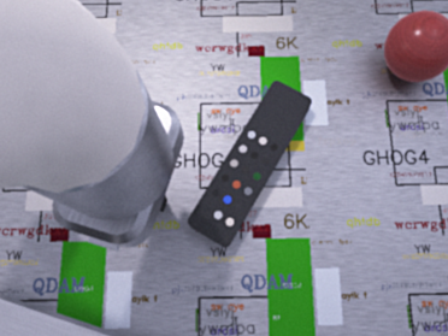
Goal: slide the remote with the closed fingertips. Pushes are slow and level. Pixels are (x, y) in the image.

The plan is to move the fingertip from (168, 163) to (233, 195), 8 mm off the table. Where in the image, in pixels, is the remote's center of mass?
(251, 161)

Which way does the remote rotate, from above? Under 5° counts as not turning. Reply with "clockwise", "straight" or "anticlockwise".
anticlockwise
